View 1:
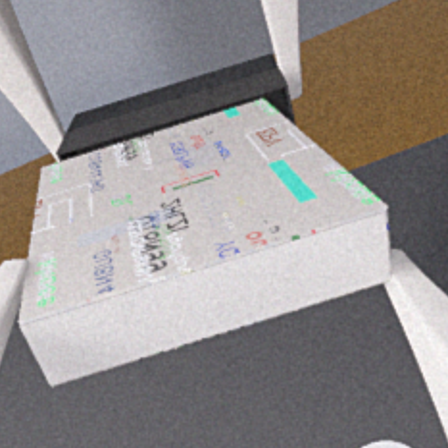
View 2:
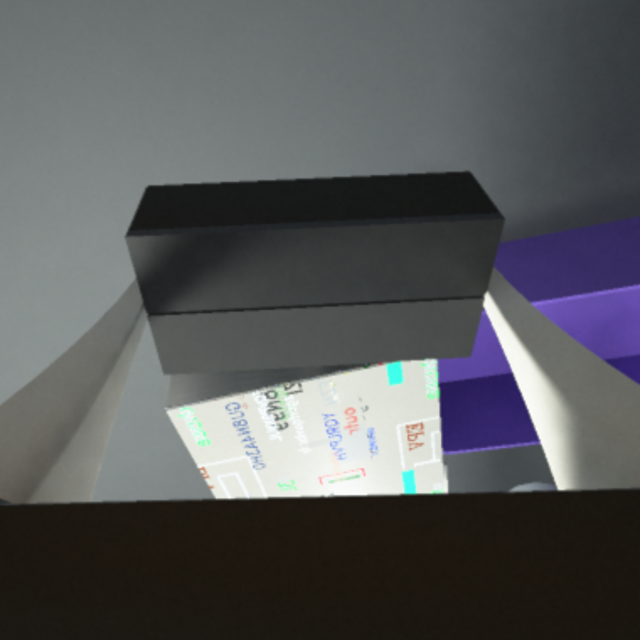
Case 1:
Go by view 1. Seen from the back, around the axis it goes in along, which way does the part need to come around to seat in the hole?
Counterclockwise
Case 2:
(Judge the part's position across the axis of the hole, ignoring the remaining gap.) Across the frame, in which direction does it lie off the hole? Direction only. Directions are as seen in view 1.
left
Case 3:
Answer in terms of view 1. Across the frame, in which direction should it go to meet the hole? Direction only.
right
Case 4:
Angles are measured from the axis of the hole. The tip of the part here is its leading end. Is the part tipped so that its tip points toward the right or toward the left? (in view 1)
Its tip points toward the left.
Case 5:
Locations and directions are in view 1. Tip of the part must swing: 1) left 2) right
2
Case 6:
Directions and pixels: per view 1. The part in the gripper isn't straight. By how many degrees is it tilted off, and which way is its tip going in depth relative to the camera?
4°, tip away from the camera
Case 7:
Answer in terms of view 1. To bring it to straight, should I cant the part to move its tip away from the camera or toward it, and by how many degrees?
Tip toward the camera, 4°
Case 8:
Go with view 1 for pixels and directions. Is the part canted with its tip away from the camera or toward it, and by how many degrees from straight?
Tip away from the camera, 4°
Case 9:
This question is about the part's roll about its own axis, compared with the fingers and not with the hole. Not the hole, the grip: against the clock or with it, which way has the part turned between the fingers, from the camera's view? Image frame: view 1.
against
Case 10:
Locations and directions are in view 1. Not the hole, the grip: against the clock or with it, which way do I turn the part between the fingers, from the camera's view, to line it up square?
with
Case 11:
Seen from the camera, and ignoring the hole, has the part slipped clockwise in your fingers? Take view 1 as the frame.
No
